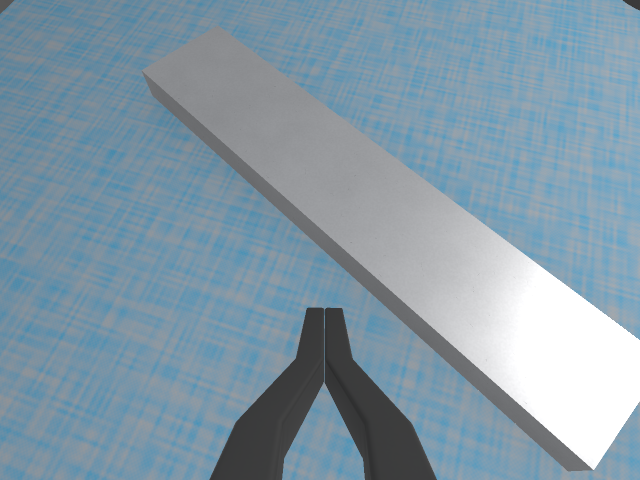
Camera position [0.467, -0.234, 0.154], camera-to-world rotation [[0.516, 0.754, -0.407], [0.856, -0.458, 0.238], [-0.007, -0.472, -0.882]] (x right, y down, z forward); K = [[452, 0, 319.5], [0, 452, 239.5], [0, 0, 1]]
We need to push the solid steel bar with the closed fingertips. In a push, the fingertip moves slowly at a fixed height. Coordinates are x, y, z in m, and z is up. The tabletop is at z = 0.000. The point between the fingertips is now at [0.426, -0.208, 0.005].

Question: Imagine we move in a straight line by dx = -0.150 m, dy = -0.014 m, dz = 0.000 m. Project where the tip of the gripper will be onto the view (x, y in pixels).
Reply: [133, 71]

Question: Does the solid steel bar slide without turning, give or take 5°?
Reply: Yes
